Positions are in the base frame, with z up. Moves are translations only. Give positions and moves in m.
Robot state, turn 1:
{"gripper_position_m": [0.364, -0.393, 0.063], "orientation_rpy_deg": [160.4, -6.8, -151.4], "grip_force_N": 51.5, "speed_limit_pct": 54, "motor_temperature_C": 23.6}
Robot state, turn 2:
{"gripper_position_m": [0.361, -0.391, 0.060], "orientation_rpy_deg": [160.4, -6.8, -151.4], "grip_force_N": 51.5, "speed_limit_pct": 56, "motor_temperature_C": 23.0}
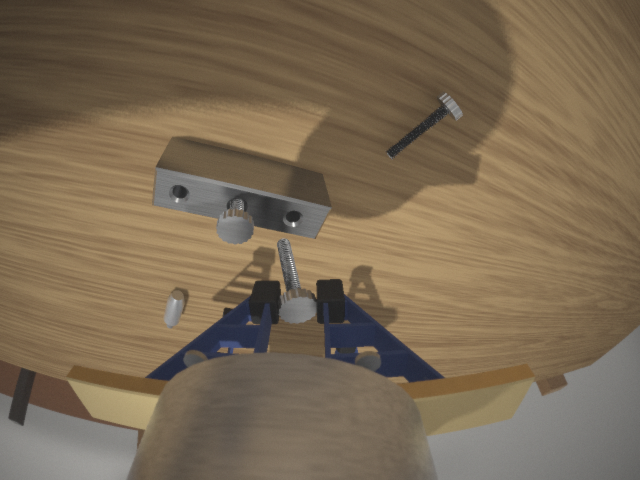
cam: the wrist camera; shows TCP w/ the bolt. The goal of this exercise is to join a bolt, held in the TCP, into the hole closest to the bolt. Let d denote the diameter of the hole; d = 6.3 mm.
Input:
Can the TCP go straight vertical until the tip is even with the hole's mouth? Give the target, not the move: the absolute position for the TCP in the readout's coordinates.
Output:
[0.361, -0.391, 0.057]

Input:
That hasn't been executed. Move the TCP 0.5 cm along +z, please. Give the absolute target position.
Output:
[0.361, -0.391, 0.065]
